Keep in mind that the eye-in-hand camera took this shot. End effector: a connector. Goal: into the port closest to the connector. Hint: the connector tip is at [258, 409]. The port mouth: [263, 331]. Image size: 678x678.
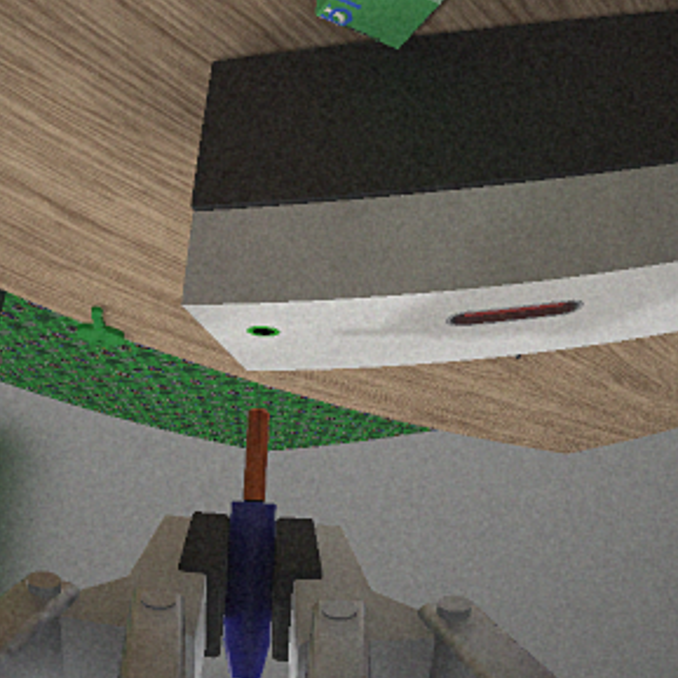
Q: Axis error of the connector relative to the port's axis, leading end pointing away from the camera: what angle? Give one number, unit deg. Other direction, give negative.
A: 0
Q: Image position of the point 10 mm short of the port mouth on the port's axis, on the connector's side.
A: [260, 380]
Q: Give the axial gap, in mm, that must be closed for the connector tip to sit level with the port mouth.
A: 15.8 mm
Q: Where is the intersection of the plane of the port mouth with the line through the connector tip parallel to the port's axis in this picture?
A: [263, 331]
